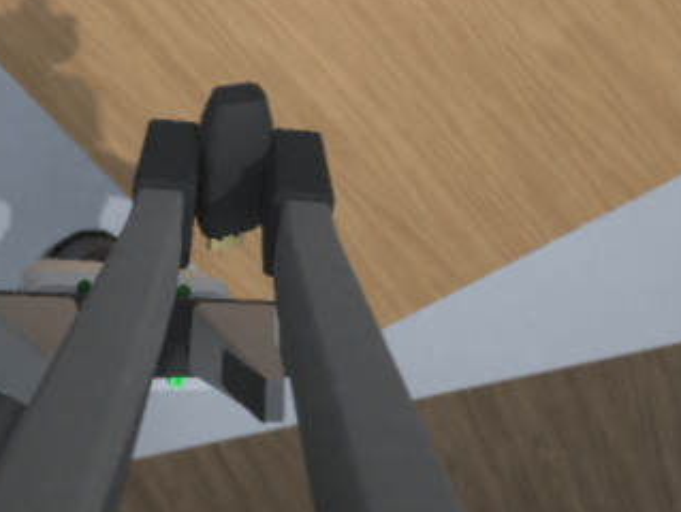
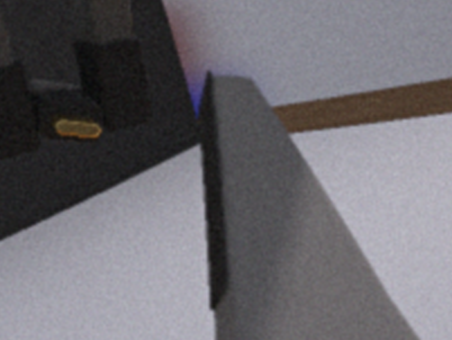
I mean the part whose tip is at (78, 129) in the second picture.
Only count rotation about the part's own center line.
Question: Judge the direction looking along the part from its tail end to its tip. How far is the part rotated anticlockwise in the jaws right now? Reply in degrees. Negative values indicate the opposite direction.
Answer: 21
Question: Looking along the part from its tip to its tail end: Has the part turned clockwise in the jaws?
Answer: yes
